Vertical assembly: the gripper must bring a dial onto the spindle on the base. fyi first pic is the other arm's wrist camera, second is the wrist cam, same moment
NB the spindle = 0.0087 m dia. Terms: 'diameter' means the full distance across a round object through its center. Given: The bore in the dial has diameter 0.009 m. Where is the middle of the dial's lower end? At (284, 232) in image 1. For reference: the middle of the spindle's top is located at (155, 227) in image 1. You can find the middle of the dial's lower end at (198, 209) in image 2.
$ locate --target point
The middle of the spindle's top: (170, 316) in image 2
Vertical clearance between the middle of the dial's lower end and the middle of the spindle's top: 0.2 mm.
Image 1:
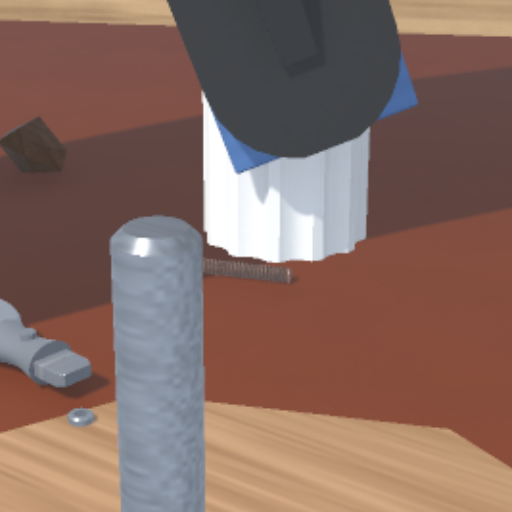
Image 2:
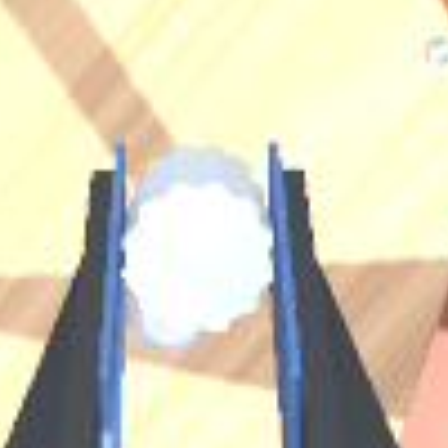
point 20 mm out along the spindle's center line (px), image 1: (150, 16)
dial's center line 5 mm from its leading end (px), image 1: (284, 181)
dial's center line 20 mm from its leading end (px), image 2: (198, 254)
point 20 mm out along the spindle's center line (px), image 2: (167, 373)
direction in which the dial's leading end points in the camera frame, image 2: [-0.02, -0.07, 1.00]
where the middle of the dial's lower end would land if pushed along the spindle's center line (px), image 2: (198, 209)
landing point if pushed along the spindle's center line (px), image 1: (284, 234)

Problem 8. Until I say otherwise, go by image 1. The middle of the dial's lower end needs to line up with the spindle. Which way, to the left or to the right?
left

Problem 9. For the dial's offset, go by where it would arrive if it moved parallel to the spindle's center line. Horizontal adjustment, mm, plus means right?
-12.0 mm

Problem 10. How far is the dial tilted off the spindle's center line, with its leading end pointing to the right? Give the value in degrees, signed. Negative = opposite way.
0

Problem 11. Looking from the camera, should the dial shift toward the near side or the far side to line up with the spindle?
Far side

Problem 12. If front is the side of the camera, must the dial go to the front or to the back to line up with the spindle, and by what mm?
To the back, 2.2 mm.
